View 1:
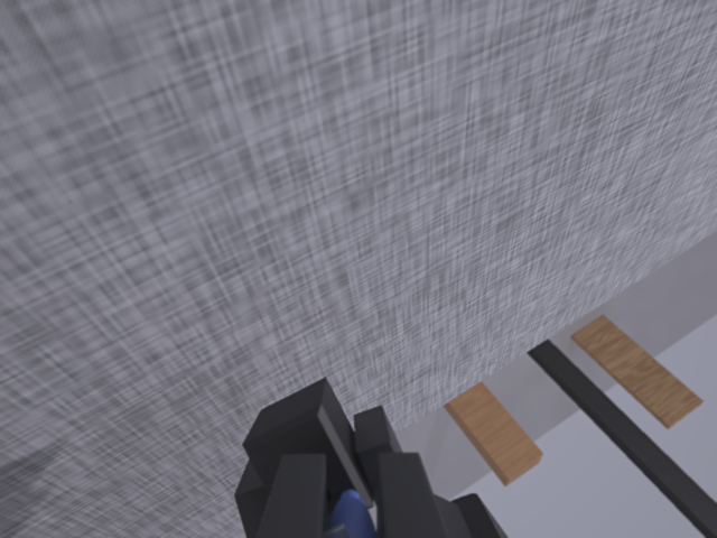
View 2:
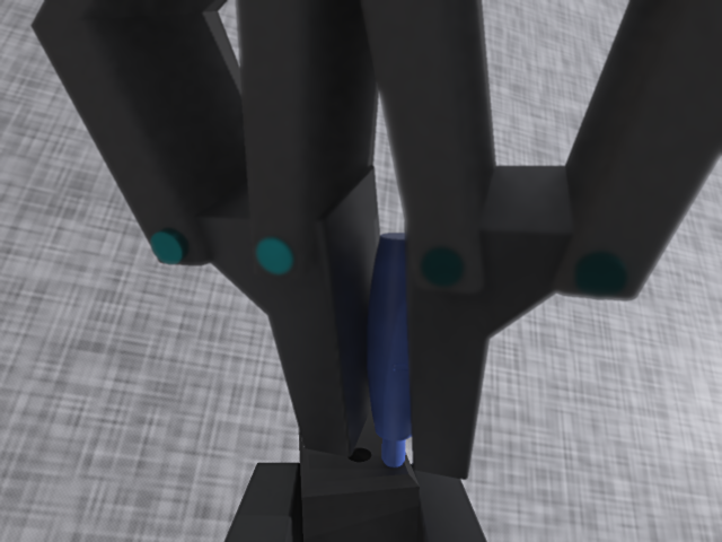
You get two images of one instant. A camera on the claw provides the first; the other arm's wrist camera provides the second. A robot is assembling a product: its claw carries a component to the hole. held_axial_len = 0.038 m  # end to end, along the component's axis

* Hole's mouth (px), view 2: [359, 454]
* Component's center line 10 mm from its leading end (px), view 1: [351, 523]
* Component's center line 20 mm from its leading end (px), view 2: [397, 348]
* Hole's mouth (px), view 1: [320, 496]
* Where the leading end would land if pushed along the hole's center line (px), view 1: [350, 497]
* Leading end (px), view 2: [393, 461]
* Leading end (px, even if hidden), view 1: [350, 497]
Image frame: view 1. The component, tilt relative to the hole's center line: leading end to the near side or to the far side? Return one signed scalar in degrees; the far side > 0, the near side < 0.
1
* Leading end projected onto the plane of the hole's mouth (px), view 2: [393, 462]
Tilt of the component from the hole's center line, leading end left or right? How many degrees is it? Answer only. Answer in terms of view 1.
1° left
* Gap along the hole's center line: 0 mm
